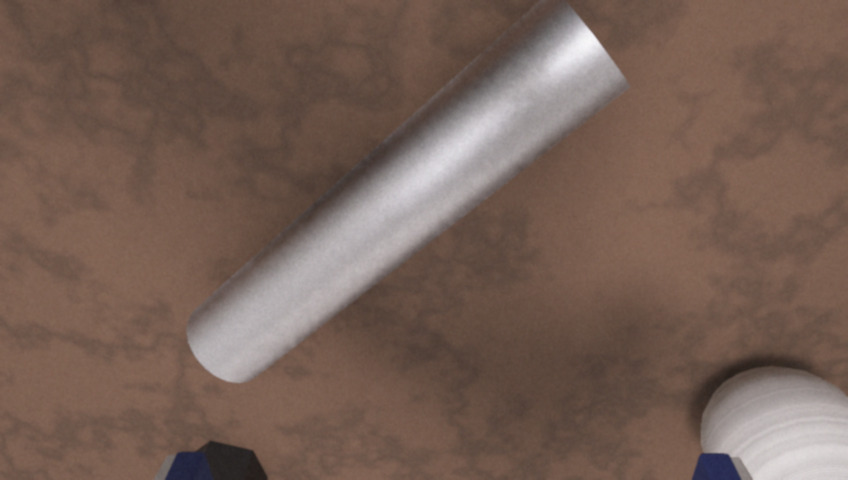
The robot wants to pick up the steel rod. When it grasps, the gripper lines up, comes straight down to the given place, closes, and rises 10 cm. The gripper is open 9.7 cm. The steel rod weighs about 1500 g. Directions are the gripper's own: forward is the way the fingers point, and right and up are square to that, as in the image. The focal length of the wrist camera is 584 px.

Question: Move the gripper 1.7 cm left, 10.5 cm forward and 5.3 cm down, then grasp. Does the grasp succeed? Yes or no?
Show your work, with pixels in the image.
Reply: Open fingertips: (285, 337) and (524, 336)
Their height above the table: 1.9 cm
Way in: a finger hits the steel rod at (252, 356).
Answer: No

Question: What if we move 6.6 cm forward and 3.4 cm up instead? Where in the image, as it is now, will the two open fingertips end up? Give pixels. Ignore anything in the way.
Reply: (267, 183) and (626, 178)

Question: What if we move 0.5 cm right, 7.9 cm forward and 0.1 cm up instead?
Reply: (310, 258) and (616, 255)

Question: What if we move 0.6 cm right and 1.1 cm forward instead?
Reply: (257, 431) and (702, 432)

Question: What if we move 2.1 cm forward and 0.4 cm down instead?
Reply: (246, 408) and (657, 408)

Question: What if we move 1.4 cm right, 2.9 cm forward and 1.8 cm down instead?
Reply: (318, 423) and (692, 424)
